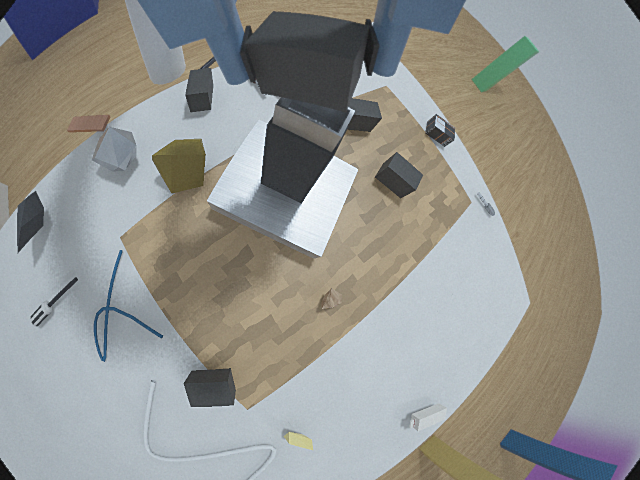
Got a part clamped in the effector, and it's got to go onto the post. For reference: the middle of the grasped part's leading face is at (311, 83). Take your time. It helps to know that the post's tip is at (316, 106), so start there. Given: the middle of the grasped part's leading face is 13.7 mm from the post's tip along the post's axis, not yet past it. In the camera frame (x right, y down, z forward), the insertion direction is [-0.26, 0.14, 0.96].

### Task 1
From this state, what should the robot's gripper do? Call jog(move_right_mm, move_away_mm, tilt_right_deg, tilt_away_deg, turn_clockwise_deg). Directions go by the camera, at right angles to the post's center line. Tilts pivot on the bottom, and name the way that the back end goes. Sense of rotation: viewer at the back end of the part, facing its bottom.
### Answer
jog(7.2, -2.7, 14, 6, 5)
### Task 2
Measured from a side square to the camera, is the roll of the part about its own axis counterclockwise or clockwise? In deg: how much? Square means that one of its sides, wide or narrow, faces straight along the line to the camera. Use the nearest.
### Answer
22 degrees clockwise
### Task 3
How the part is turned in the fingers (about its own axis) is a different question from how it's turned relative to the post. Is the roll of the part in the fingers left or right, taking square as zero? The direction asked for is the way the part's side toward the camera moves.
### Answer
Left
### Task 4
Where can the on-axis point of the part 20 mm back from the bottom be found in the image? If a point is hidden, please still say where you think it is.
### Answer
(310, 55)
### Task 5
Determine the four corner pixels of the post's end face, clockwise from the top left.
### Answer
(294, 80), (355, 110), (341, 137), (275, 104)
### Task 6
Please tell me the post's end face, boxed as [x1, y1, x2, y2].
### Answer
[275, 80, 355, 137]
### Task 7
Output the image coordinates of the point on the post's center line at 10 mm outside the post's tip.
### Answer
(321, 95)
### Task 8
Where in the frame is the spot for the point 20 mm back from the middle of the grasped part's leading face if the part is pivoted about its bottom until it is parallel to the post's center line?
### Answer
(322, 55)
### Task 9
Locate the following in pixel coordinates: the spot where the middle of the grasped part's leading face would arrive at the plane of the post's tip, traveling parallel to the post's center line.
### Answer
(305, 99)
